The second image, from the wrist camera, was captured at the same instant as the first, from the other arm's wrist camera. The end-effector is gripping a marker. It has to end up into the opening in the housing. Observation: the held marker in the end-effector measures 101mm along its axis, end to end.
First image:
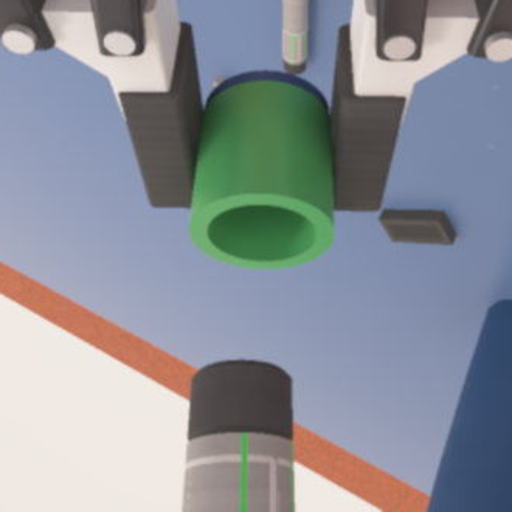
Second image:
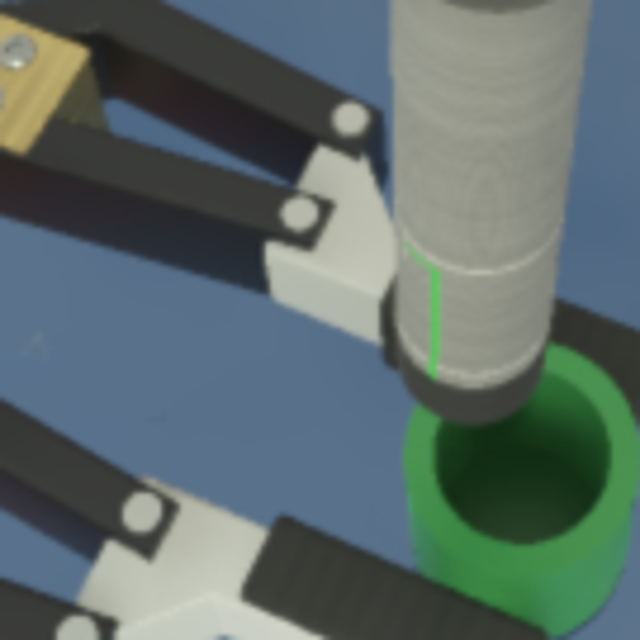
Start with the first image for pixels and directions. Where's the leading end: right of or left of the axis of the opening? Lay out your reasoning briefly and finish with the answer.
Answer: Leading end at (241, 374), opening at (261, 234)
Gap along the axis ≈ 27.6 mm
Pushed straight in, it lands at (250, 219)
Its miss has a component of 11.9 px left
Scale that way ≈ 5.46 px/mm
Offset = 11.9 / 5.46 = 2.2 mm
Answer: Left
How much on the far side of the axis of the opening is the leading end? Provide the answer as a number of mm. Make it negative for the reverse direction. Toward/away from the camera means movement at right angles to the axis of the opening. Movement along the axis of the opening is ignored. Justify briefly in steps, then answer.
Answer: The first image: leading end at (241, 374), opening at (261, 234)
The second image: leading end at (470, 356), opening at (522, 453)
Let g be the gap along the axis, d the offset away from the first image's camera, and s the offset to the right in the first image
s ≈ -2.2 mm
In the first image it looks 21.1 mm out along the axis: 0.86 g + 0.51 d + 0.01 s = 21.1
In the second image it looks -5.6 mm across the axis (right is positive): 0.92 d + 0.4 s = -5.6
Solving: g = 27.6 mm, d = -5.1 mm
Answer: -5.1
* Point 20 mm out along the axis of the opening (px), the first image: (257, 339)
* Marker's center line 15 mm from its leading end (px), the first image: (239, 484)
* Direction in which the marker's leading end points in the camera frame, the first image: [-0.01, -0.79, 0.61]
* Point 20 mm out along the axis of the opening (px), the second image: (523, 386)
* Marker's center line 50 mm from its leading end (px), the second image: (484, 107)
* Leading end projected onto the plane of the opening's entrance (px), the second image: (473, 451)
